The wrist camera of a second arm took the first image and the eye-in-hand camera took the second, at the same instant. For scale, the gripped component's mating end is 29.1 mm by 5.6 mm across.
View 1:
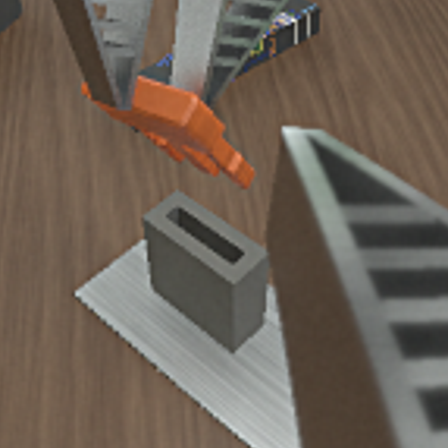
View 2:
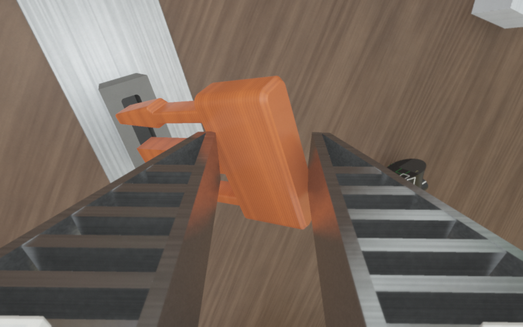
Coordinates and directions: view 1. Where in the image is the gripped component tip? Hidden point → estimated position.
(213, 166)
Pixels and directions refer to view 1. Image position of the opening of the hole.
(204, 234)
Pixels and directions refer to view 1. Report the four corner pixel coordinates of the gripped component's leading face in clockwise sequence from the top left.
(181, 143), (256, 172), (246, 190), (173, 160)
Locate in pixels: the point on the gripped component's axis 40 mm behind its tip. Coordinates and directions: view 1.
(146, 103)
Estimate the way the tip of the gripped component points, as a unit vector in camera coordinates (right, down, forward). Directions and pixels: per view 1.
[0.51, 0.33, 0.80]
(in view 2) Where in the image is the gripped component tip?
(148, 151)
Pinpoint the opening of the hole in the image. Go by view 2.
(146, 136)
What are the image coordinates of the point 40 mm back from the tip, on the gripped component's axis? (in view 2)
(269, 159)
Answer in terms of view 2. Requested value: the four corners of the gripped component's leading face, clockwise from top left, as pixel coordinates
(114, 114), (131, 104), (175, 181), (162, 193)
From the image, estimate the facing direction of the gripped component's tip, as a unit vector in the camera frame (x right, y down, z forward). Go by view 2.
[-0.83, -0.06, 0.55]
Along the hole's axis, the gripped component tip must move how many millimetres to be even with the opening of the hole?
29.1 mm
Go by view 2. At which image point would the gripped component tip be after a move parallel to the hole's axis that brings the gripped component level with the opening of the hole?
(137, 132)
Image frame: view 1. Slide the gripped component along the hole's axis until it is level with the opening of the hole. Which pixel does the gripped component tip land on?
(215, 234)
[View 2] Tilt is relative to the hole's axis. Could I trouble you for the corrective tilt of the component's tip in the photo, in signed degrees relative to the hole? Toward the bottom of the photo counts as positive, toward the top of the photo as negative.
-6°
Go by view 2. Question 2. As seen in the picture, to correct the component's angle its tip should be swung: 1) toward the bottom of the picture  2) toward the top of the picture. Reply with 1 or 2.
2
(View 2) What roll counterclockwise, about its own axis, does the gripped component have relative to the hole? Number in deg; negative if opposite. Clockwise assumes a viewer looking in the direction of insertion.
8
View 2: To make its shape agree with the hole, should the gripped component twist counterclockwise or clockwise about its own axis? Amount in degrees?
clockwise, 8°
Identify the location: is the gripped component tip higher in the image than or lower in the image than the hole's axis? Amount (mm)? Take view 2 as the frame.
higher, 1.8 mm
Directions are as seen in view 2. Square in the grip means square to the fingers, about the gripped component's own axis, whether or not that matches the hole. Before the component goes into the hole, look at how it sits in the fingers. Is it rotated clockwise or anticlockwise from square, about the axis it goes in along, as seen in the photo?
It's rotated anticlockwise from square.
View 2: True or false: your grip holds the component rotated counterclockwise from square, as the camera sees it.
True
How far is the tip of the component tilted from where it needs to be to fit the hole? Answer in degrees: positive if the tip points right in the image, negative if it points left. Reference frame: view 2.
-30°
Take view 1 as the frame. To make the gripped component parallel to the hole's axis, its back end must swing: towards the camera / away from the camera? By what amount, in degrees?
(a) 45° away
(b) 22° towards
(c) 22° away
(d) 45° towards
c
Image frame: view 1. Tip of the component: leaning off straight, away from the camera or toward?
Away
